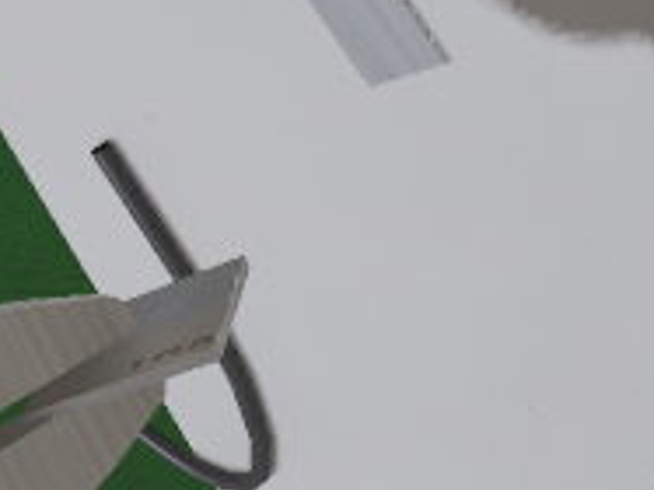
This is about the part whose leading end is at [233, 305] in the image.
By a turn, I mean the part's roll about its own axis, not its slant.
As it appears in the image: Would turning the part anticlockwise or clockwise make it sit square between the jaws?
Clockwise

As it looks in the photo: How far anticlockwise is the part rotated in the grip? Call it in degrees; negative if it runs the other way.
+12
